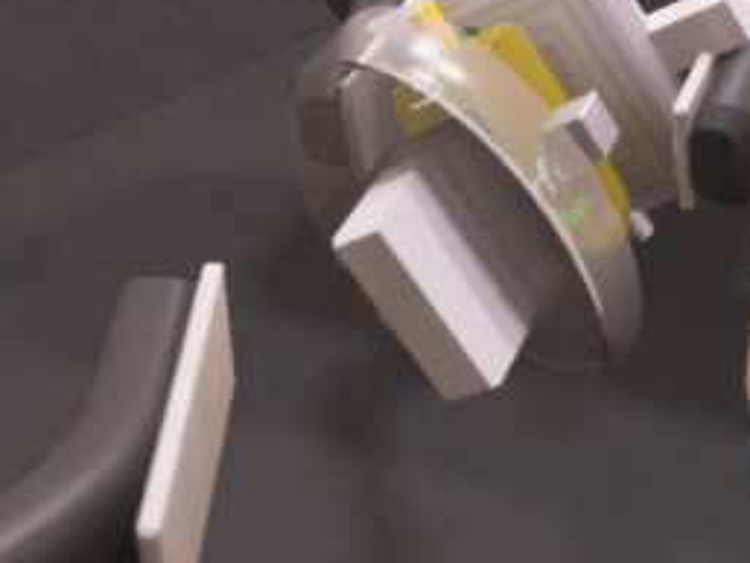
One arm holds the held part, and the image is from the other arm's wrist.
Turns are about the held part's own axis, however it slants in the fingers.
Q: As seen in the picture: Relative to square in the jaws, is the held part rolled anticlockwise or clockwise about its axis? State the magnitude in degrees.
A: 28° anticlockwise

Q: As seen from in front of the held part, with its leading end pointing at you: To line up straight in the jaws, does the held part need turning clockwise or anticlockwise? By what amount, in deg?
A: 28° clockwise

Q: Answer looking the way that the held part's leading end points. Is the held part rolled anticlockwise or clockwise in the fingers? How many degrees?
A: 28° clockwise

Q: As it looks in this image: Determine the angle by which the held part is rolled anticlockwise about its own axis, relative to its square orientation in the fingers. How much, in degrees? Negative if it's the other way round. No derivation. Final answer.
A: +28
